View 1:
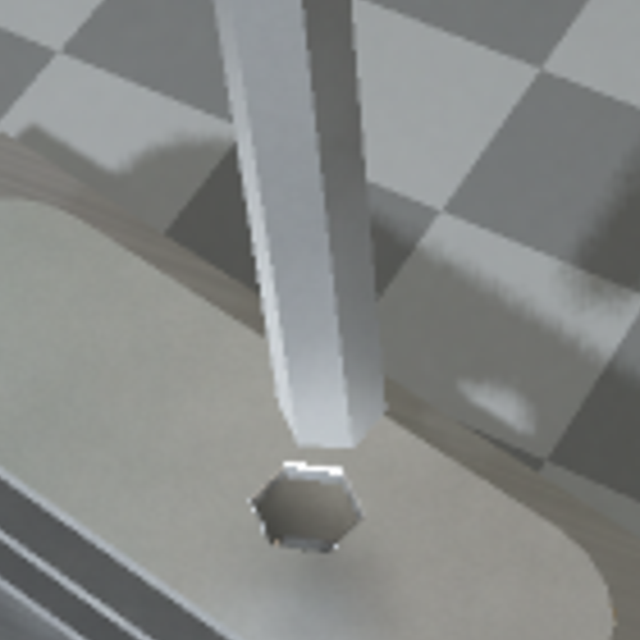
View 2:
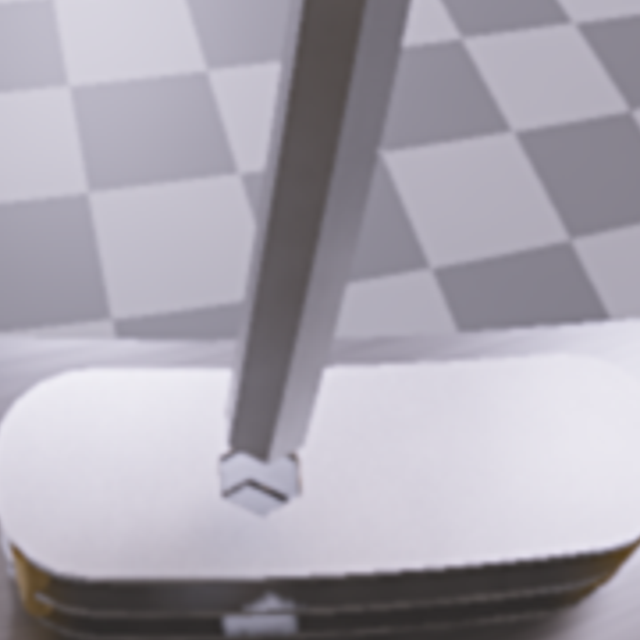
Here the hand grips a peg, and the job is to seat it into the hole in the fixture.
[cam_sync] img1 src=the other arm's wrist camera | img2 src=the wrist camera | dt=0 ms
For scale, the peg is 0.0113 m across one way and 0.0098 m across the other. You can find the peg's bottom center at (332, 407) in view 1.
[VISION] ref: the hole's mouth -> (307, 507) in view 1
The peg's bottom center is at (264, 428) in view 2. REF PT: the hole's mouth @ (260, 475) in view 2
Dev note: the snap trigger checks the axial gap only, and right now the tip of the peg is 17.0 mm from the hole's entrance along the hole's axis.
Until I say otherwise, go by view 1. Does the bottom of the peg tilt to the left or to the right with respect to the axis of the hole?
Right
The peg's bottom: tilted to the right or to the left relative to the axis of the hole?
Right
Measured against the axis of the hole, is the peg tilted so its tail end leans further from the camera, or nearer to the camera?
Nearer
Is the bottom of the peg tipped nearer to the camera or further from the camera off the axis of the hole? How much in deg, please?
Further, 4 degrees
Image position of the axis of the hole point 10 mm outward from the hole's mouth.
(310, 452)
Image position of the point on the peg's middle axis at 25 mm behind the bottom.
(313, 257)
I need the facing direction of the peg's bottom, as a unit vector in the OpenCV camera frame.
[0.13, 0.43, 0.89]
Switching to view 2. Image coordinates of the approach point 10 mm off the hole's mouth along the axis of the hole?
(267, 442)
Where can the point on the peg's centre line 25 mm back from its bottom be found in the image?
(292, 297)
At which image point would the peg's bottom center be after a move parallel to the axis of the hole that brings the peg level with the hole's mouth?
(252, 486)
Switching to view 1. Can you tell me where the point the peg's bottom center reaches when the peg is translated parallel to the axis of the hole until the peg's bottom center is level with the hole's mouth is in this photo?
(325, 503)
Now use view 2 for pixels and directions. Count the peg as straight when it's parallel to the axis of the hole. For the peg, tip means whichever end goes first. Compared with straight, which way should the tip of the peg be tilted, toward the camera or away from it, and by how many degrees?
Away from the camera, 7°
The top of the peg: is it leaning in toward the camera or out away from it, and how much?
Out away from the camera, 7 degrees
